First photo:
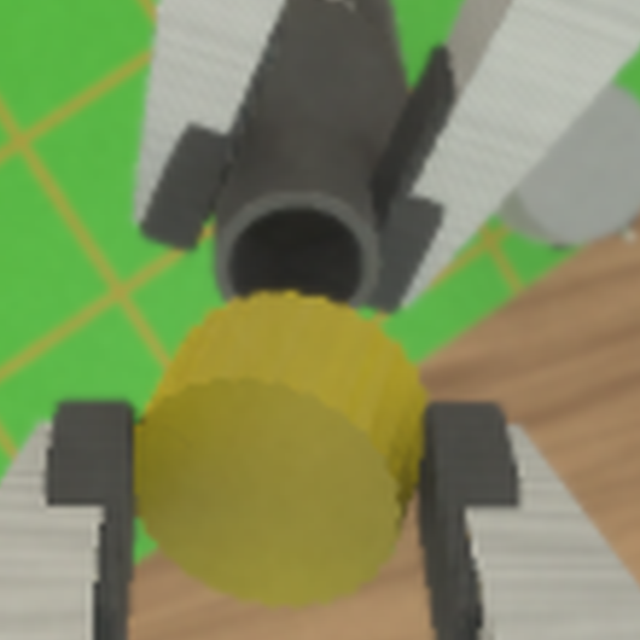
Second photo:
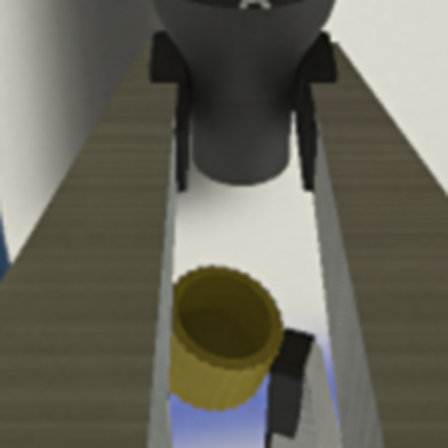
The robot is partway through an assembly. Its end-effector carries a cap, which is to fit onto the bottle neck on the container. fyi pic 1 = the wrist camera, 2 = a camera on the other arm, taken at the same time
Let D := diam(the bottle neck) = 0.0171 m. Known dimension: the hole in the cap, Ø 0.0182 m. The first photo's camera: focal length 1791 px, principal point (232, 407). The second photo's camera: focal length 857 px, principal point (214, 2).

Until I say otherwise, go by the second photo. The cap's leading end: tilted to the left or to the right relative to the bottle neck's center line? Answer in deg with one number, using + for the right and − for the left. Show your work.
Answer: Leading end at (225, 314)
10 mm back along its center line: (211, 347)
If it were straight, that would be at (225, 352)
The difference has a component of 13.3 px to the left
At about 5.21 px/mm, that's 13.3 / 5.21 = 2.6 mm
Its back end leans asin(2.6 / 10) = 15° that way, so its leading end points to the right
=> 15
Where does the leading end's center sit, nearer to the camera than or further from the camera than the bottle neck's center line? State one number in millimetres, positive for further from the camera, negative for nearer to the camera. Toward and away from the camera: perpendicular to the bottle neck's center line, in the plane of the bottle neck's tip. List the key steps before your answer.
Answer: The second photo: leading end at (225, 314), bottle neck at (240, 156)
The first photo: leading end at (299, 407), bottle neck at (296, 266)
Let g be the gap along the axis, d the offset away from the second photo's camera, and s the offset to the right in the second photo
s ≈ -2.5 mm
In the second photo it looks 29.1 mm out along the axis: 0.79 g - 0.61 d - 0.01 s = 29.1
In the first photo it looks 11.9 mm out along the axis: 0.51 g + 0.8 d + 0.33 s = 11.9
Solving: g = 32.9 mm, d = -5.1 mm
=> -5.1
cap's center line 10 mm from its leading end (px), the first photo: (269, 476)
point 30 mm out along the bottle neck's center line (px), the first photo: (306, 439)
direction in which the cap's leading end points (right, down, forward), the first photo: [0.27, -0.56, 0.79]
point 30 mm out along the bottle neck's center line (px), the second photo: (239, 283)
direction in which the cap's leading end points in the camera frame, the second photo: [0.25, -0.81, -0.53]
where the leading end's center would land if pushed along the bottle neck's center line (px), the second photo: (225, 173)
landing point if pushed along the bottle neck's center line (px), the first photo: (288, 219)
